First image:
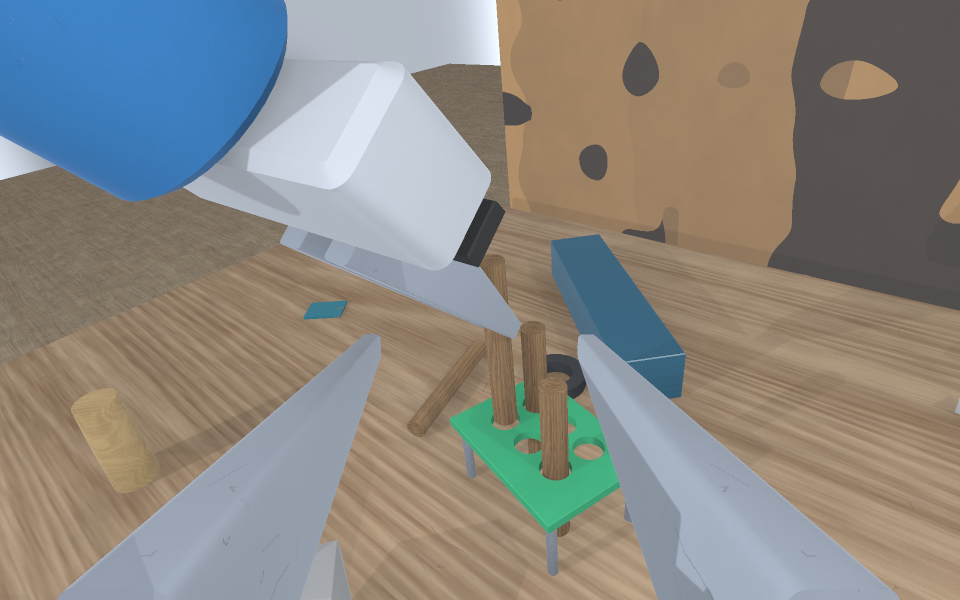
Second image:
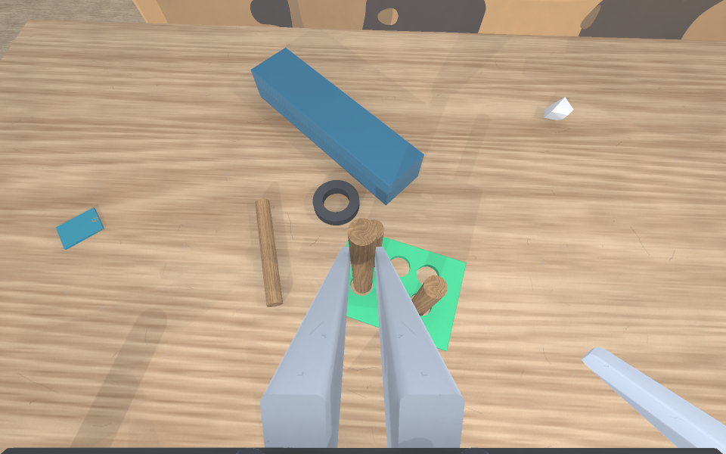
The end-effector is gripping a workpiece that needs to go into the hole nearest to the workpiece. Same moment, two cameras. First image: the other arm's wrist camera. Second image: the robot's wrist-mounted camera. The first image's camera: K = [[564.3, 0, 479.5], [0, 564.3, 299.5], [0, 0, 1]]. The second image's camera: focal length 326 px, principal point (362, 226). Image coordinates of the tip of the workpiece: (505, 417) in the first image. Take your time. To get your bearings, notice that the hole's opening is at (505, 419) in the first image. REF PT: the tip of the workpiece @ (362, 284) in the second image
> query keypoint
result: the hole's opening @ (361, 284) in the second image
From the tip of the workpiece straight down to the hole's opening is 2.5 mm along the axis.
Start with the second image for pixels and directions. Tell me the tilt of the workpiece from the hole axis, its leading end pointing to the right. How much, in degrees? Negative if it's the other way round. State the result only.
0
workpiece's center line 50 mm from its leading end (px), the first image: (497, 335)
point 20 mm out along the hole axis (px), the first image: (502, 389)
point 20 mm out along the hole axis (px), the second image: (361, 276)
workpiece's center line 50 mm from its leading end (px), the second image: (362, 261)
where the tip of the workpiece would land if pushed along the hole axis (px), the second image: (362, 285)
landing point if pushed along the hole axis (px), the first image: (506, 420)
